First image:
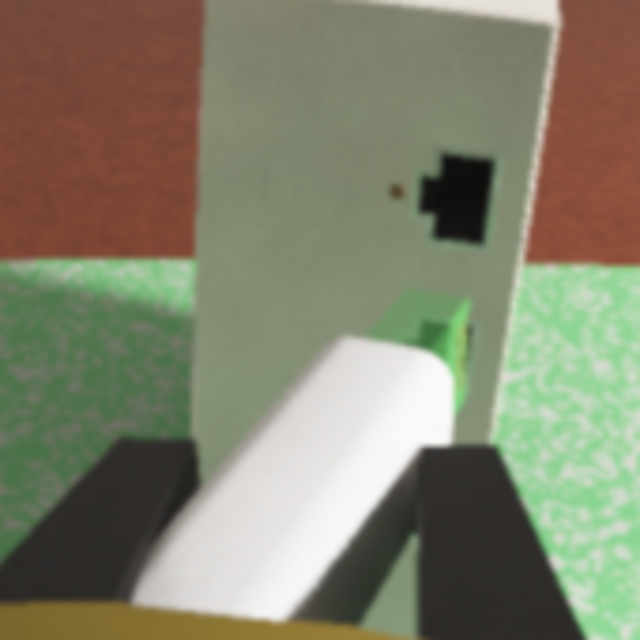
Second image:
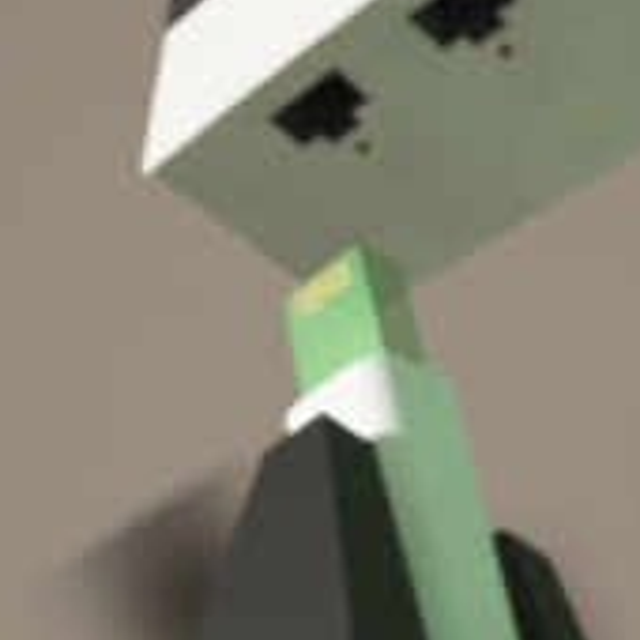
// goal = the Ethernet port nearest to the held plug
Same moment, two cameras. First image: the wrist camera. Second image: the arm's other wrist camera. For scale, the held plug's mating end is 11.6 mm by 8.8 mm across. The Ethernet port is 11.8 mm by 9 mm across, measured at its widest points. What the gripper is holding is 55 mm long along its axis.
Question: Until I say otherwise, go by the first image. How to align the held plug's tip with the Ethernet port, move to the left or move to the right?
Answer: Right

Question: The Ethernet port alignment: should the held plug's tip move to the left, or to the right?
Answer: Right

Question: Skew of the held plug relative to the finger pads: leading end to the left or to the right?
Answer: Right

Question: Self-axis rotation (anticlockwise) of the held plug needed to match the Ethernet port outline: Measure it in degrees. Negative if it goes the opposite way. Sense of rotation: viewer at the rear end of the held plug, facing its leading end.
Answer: -5

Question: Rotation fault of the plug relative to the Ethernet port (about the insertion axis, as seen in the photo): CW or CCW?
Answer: CCW

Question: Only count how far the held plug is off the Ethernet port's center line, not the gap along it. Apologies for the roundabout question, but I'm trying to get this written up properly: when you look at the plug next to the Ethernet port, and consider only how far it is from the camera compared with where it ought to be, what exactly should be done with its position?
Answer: Move it closer to the camera

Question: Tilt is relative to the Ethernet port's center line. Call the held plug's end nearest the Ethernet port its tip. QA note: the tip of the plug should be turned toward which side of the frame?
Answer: Left

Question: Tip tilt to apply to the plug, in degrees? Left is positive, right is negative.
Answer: +14°
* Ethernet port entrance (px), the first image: [463, 199]
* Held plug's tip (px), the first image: [436, 343]
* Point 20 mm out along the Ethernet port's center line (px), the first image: [454, 265]
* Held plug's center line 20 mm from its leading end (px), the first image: [367, 440]
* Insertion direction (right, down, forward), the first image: [0.09, -0.49, 0.87]
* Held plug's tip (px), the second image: [341, 280]
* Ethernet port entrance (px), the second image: [318, 109]
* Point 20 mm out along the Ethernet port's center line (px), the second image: [317, 211]
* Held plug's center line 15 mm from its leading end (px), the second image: [368, 397]
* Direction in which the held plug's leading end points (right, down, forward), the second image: [-0.21, -0.90, 0.39]
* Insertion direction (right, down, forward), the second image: [-0.04, -0.83, 0.55]
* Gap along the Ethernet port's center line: 33.0 mm
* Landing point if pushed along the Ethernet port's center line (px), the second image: [340, 99]
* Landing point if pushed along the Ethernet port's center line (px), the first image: [454, 221]

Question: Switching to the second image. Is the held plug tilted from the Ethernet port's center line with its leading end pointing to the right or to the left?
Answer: Left

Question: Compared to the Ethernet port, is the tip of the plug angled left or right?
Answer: Left.

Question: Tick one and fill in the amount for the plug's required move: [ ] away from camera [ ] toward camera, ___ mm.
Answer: Away from camera, 1.5 mm

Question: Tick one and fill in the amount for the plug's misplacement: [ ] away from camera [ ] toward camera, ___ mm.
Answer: Toward camera, 1.5 mm
